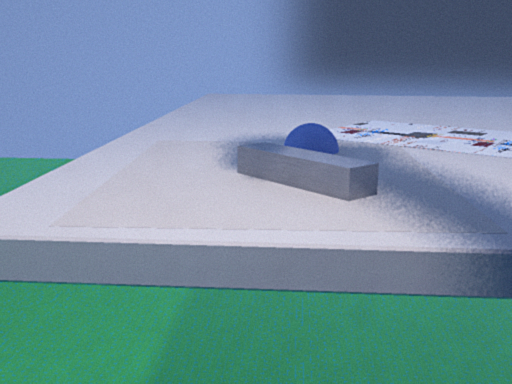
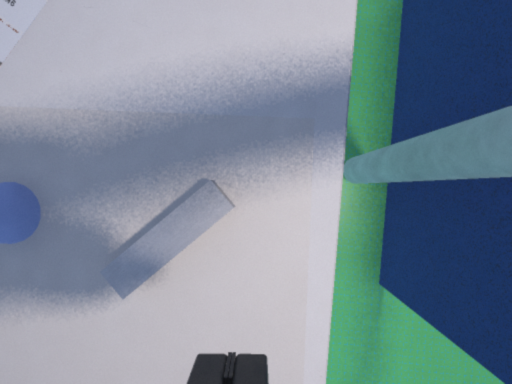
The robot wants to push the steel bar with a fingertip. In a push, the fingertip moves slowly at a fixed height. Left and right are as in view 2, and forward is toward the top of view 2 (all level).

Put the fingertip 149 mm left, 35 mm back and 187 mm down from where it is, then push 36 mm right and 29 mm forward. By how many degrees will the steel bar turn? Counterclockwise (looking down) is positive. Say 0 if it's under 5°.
0
